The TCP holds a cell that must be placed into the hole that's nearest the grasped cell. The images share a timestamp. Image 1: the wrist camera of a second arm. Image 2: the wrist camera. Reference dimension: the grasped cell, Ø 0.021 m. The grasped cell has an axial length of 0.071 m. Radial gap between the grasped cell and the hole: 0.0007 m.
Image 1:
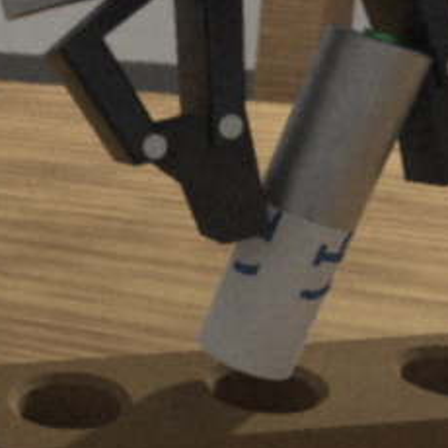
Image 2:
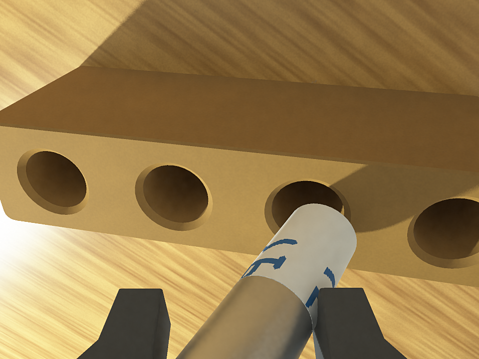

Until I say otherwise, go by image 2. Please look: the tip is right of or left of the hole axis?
right
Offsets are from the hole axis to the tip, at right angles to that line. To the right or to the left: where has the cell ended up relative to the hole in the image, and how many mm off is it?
To the right, 5 mm
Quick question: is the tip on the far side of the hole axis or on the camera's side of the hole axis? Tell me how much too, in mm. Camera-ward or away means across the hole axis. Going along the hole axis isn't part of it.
far side, 2 mm
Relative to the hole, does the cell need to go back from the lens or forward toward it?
Forward toward the lens, 2 mm.
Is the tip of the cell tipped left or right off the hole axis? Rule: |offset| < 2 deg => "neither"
right
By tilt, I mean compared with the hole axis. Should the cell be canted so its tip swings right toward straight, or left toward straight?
Left
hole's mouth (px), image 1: (265, 384)
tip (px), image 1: (242, 357)
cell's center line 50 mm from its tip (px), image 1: (337, 137)
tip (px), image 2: (322, 233)
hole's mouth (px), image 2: (306, 215)
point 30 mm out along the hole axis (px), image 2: (298, 284)
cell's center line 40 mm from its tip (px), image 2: (259, 329)
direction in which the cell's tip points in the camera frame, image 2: [0.50, -0.45, 0.74]
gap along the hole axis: 6 mm
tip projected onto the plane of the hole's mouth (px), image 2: (322, 221)
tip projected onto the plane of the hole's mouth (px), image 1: (240, 383)
